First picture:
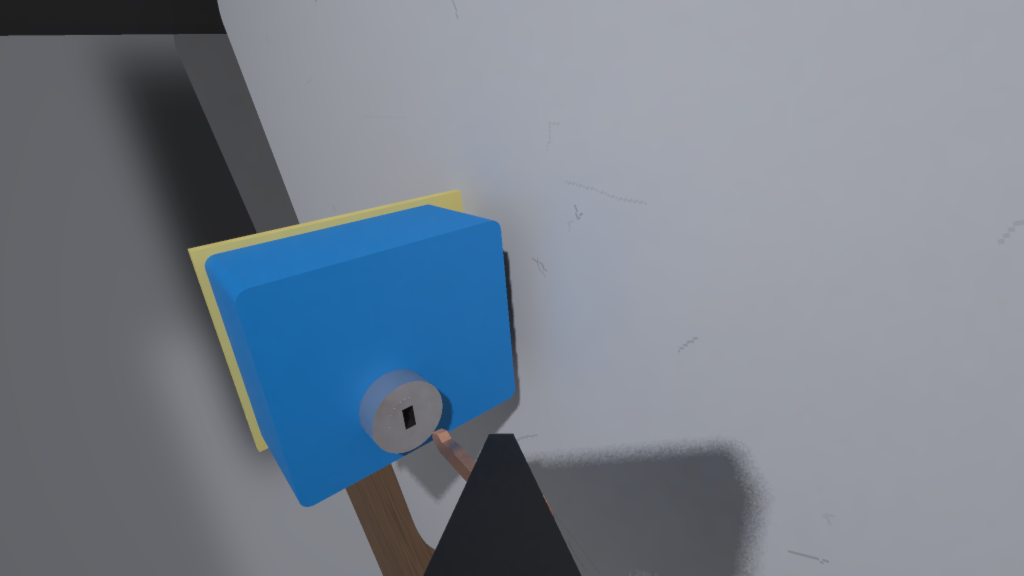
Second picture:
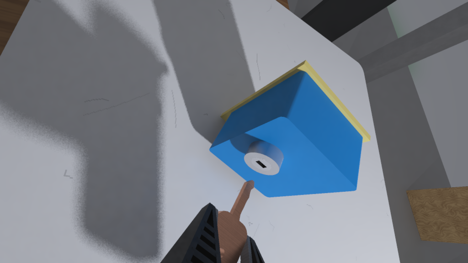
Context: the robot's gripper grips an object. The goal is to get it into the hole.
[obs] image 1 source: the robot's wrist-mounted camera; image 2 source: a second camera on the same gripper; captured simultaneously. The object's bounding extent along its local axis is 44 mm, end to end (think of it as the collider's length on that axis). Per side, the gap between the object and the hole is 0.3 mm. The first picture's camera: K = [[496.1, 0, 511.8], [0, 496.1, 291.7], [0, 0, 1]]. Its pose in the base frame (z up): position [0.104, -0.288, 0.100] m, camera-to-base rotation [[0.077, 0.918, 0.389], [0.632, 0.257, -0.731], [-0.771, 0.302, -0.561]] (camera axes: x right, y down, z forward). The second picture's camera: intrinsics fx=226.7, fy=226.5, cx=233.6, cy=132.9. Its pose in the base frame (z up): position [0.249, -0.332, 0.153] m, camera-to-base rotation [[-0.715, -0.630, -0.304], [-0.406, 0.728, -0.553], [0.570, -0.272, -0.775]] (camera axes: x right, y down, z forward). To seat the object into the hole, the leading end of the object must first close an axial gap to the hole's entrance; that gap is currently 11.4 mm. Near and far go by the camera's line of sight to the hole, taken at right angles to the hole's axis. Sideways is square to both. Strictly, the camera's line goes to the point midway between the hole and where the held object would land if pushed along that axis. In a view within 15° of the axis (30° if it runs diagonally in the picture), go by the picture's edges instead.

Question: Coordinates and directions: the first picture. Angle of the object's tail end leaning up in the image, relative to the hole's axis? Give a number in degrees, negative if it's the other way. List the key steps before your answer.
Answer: Tip at (437, 433)
10 mm back along its center line: (456, 454)
If it were straight, that would be at (458, 452)
The difference has a component of 2.6 px down in the image
At about 4.23 px/mm, that's 2.6 / 4.23 = 0.6 mm
Its tail end leans asin(0.6 / 10) = 3° that way, so its tip points up in the image
So: -3
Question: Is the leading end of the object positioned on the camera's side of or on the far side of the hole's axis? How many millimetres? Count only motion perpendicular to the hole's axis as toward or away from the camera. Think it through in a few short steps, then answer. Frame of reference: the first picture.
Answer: The first picture: tip at (437, 433), hole at (409, 417)
The second picture: tip at (251, 181), hole at (261, 164)
Let g be the gap along the axis, d the offset away from the first picture's camera, and s the offset downward in the first picture
s ≈ -1.8 mm
In the first picture it looks 8.3 mm out along the axis: 0.65 g + 0.76 d + 0.01 s = 8.3
In the second picture it looks 10.8 mm out along the axis: 0.87 g - 0.03 d - 0.49 s = 10.8
Solving: g = 11.4 mm, d = 1.2 mm
So: 1.2 mm to the far side
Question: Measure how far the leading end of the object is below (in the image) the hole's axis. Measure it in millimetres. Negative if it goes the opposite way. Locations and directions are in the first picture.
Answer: -1.8
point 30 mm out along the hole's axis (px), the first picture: (470, 474)
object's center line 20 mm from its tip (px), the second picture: (236, 213)
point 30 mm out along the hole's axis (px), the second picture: (241, 211)
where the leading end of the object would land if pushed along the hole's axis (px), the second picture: (258, 164)
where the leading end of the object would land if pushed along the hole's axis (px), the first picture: (415, 414)
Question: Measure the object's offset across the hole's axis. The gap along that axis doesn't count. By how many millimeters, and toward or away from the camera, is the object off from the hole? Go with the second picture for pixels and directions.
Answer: 1.7 mm away from the camera.
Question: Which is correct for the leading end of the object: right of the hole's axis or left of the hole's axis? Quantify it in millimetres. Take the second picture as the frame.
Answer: 1.2 mm left
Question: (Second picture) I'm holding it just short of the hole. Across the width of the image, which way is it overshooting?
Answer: To the left.
